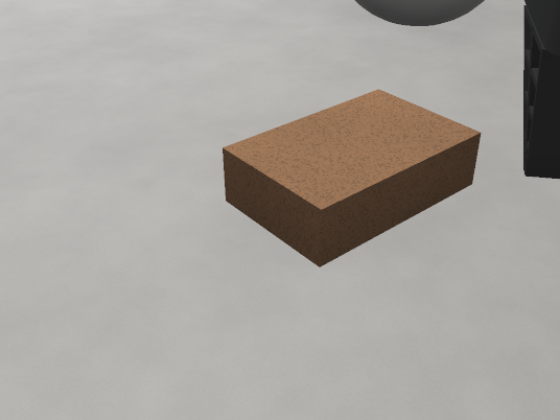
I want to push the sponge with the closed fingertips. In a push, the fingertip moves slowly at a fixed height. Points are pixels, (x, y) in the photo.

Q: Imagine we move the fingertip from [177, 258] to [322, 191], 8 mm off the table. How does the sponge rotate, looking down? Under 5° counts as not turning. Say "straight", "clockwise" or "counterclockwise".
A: straight
